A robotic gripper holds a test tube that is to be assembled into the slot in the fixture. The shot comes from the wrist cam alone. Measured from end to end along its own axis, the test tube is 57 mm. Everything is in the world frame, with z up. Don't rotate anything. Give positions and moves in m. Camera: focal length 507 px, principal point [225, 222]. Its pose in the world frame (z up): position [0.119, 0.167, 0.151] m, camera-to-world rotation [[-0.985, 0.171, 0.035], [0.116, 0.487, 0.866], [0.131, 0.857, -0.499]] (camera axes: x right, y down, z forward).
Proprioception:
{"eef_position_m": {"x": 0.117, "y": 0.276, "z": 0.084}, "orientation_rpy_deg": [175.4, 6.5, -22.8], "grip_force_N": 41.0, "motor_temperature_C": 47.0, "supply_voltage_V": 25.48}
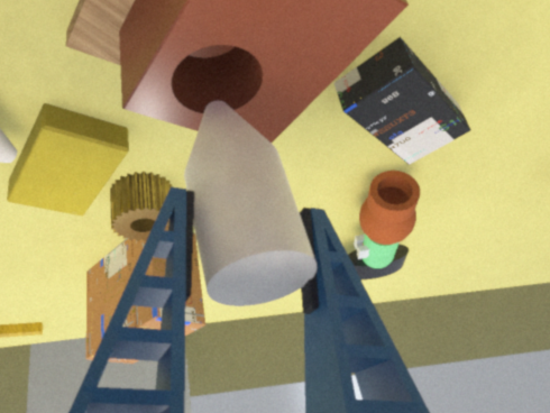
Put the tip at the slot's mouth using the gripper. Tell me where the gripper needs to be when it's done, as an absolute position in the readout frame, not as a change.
{"x": 0.115, "y": 0.272, "z": 0.078}
